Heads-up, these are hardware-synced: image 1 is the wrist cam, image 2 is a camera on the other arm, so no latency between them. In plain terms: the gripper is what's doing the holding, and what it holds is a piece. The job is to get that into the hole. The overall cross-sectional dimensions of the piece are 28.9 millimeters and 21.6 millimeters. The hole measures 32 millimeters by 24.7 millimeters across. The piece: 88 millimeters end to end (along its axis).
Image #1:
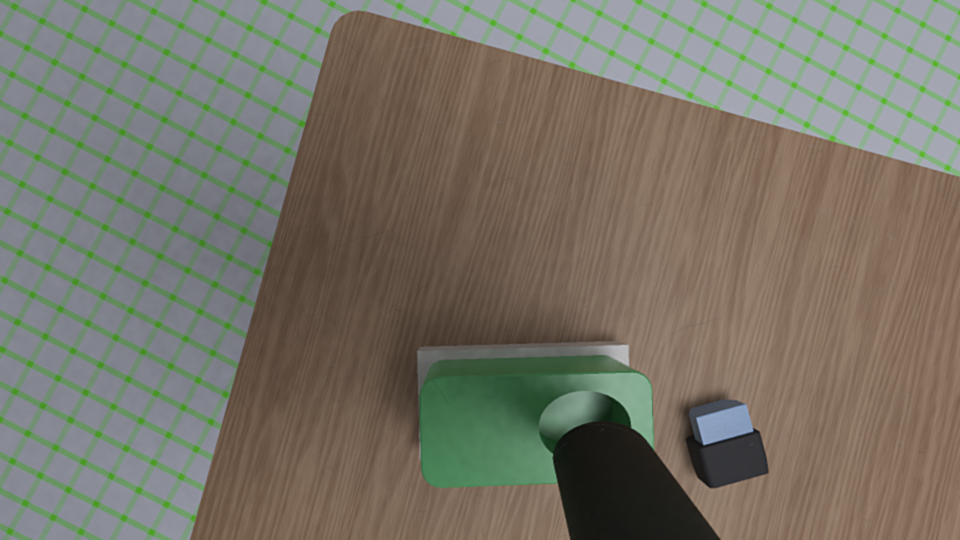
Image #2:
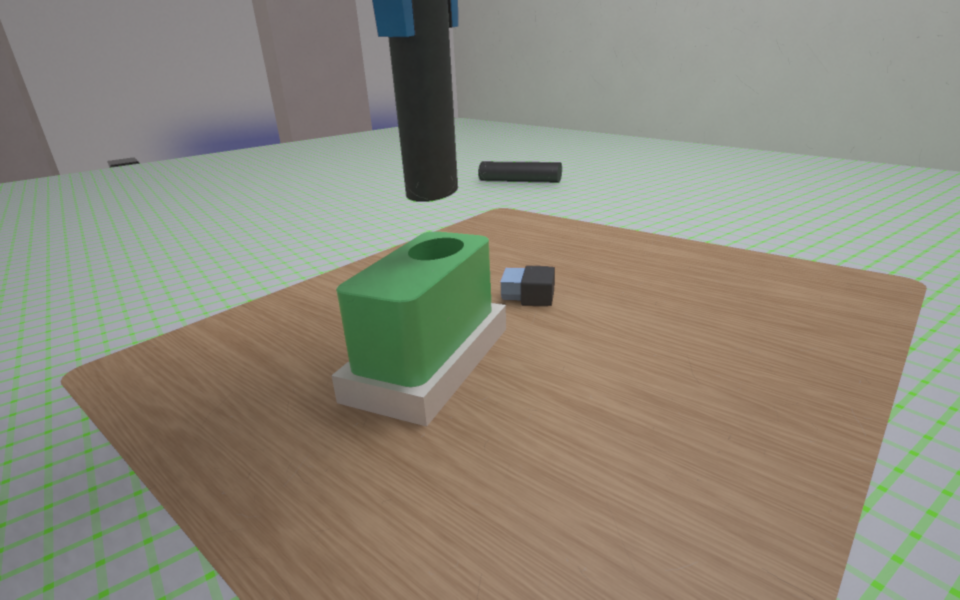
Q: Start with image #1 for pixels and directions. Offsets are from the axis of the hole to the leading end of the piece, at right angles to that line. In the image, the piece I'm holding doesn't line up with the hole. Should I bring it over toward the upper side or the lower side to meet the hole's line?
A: upper
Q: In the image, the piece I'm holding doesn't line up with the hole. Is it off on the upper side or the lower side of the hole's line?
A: lower
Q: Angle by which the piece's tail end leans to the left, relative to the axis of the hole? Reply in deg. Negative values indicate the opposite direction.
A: 4
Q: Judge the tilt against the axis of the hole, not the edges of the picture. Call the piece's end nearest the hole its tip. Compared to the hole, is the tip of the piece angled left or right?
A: Right.
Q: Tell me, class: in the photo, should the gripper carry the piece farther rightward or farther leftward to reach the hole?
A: It should carry it farther rightward.
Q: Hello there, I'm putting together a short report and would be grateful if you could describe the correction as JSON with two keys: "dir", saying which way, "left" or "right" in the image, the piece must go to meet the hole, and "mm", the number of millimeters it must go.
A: {"dir": "right", "mm": 1.2}
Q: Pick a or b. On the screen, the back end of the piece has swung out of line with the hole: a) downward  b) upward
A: a
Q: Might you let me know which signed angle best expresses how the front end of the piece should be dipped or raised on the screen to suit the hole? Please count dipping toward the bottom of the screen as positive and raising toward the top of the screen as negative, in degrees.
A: +3°
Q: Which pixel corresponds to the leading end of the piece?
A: (602, 457)
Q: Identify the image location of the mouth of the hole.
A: (585, 427)
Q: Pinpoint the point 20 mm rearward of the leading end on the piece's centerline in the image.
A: (616, 488)
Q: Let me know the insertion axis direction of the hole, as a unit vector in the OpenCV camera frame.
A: [-0.03, 0.02, 1.00]
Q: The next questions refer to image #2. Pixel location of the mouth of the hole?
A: (436, 248)
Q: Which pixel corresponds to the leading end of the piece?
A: (432, 190)
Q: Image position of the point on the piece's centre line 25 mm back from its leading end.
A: (427, 133)
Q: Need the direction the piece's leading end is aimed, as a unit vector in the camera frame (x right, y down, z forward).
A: [0.04, 0.86, 0.52]
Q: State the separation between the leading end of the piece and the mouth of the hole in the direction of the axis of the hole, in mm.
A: 27.6 mm
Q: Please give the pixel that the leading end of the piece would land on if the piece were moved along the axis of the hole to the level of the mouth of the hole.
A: (437, 249)
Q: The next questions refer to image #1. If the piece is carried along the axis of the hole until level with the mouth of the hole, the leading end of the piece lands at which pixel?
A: (581, 430)
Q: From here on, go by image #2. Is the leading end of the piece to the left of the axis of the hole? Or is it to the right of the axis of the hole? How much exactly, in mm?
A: Right, 0.5 mm
